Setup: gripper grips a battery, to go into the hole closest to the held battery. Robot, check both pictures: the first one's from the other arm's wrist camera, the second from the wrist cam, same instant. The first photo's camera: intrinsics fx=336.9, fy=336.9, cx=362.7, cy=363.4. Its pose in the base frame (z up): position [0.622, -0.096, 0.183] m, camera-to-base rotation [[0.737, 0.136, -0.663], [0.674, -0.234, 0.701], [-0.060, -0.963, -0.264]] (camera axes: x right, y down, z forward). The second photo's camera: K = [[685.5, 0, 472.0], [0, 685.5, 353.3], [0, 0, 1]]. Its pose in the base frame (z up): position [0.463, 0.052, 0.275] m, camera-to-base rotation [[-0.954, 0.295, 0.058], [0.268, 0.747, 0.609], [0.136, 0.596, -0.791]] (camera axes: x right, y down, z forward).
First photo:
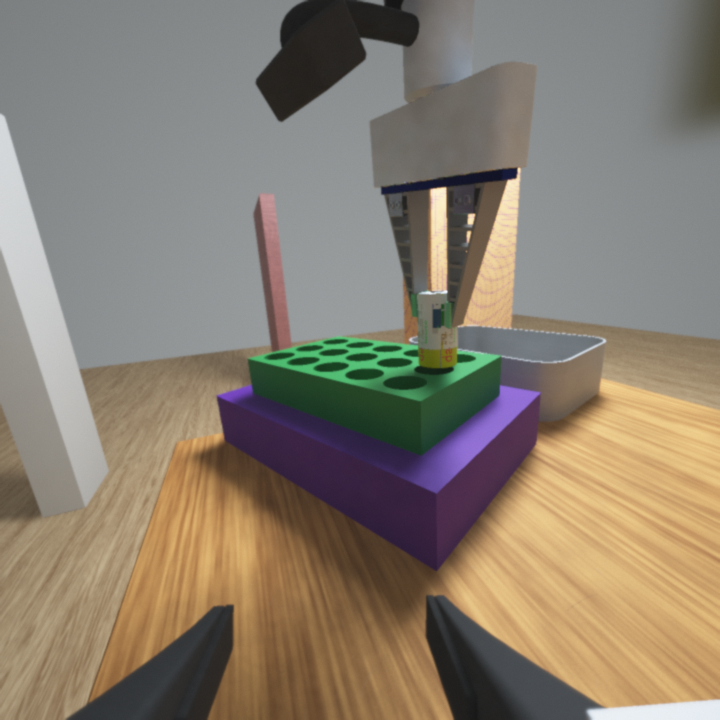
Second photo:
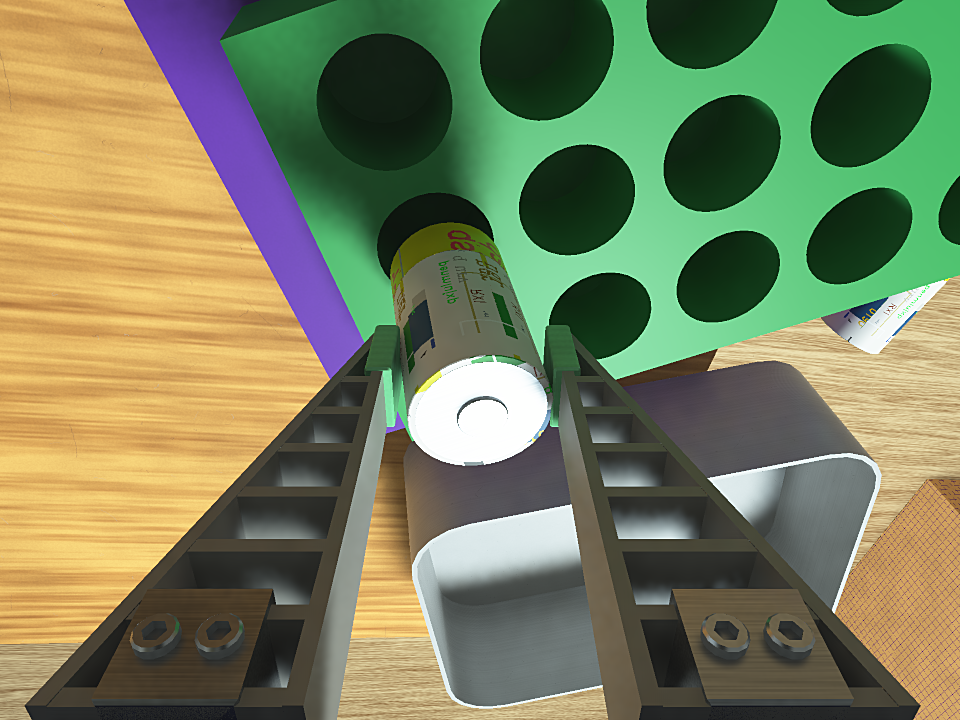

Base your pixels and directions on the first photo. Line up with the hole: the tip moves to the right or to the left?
Left

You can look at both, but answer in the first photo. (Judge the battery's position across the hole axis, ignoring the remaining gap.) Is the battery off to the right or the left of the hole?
It's off to the right.

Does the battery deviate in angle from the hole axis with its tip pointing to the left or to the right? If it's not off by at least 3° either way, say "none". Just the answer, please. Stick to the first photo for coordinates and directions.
none

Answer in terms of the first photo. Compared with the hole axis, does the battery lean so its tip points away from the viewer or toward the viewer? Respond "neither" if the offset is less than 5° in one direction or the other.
neither

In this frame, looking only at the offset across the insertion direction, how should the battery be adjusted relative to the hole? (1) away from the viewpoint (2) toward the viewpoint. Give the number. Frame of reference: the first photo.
2

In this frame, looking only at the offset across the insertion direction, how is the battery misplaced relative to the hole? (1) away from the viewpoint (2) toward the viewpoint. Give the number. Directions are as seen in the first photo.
1

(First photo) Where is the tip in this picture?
[437, 363]

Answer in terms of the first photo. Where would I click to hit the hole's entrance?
[433, 369]

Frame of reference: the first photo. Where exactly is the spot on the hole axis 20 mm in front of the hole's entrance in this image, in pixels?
[433, 346]

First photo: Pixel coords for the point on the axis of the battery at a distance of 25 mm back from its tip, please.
[437, 335]

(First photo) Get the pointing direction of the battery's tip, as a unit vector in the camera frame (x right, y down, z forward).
[0.06, 0.97, 0.24]

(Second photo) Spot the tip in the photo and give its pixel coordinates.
[447, 273]

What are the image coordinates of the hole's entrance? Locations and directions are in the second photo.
[436, 247]

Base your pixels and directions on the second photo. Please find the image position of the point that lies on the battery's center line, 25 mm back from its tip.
[459, 322]

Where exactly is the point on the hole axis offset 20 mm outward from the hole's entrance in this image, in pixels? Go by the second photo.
[443, 283]

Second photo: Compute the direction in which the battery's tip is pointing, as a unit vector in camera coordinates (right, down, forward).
[-0.16, -0.61, 0.78]

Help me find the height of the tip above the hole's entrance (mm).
3.0

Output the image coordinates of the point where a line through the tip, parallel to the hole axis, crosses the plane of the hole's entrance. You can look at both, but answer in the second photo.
[445, 268]

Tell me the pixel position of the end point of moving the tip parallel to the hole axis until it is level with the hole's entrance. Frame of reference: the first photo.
[437, 366]

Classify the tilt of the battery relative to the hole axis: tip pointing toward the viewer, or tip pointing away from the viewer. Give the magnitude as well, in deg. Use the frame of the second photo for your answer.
1.0° toward
